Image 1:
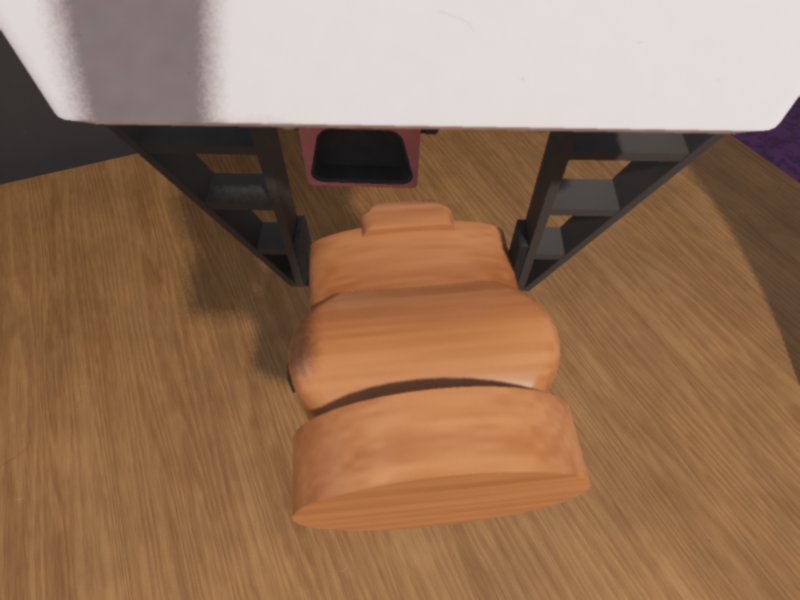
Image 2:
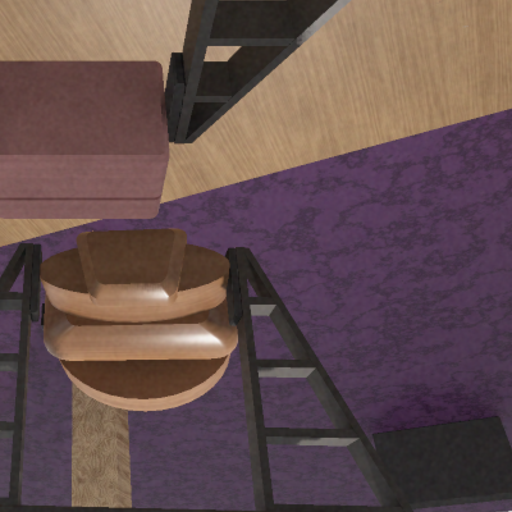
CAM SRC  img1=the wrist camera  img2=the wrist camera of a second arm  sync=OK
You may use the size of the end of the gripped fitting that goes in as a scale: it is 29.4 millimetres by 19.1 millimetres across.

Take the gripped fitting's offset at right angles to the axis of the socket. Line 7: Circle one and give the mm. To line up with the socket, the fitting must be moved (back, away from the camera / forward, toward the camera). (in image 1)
Back, away from the camera, 8 mm

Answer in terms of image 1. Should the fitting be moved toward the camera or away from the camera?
away from the camera

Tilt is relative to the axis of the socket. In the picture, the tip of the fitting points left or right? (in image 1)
left

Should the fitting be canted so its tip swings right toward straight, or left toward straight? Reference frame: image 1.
Right

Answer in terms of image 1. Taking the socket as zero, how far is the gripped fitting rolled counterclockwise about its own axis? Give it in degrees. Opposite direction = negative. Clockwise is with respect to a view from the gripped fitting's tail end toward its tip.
1

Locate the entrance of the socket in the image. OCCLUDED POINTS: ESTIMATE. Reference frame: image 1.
(361, 157)

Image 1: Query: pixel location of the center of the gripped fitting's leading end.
(404, 220)

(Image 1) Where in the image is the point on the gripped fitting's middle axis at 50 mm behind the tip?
(427, 396)

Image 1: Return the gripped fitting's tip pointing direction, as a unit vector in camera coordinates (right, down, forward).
[-0.10, -0.84, 0.53]

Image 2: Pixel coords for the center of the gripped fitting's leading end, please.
(130, 256)

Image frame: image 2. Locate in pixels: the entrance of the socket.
(76, 169)

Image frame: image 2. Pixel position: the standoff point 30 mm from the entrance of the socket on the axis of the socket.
(76, 228)

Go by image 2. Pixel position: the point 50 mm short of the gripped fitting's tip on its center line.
(140, 322)

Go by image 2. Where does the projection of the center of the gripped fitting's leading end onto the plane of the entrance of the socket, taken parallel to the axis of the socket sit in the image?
(139, 198)

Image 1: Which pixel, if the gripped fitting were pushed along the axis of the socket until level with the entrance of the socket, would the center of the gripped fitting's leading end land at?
(406, 140)

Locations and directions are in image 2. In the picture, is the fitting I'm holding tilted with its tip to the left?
Yes

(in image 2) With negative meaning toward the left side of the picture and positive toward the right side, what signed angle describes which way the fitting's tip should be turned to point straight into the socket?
+7°
